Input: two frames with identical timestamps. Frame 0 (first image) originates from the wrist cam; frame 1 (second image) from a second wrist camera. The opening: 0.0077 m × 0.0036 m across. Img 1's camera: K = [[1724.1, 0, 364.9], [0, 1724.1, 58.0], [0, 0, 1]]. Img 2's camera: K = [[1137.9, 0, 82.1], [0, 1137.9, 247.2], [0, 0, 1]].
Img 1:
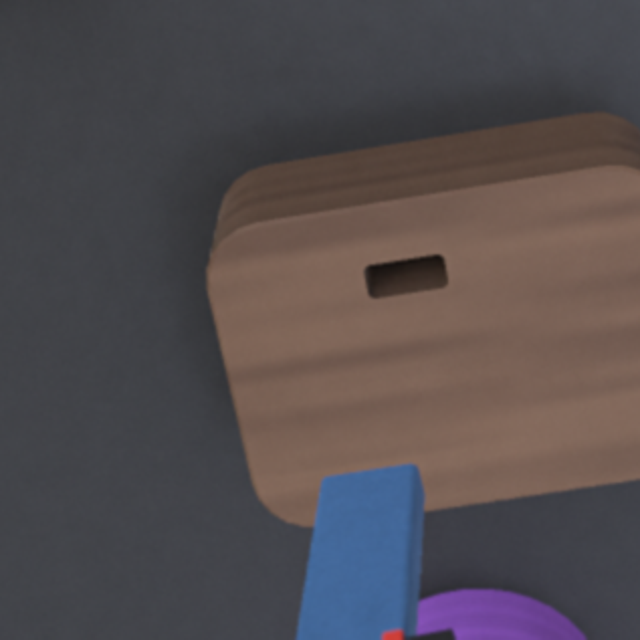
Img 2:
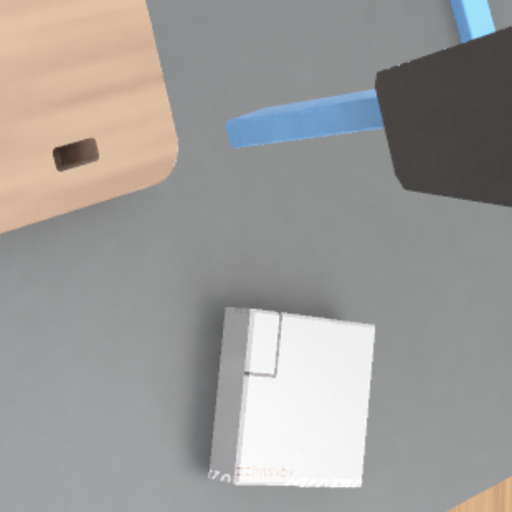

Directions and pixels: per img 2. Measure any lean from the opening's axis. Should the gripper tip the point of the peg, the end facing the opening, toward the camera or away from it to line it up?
Away from it
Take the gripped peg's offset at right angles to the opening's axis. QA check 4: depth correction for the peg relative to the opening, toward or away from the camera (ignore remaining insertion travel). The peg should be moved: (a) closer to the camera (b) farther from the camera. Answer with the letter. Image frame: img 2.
a
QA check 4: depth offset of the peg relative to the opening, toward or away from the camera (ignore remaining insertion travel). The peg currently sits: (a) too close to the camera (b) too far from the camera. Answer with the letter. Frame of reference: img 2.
b
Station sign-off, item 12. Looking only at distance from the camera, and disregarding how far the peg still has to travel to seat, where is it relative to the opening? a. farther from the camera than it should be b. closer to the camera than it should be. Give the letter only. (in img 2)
a
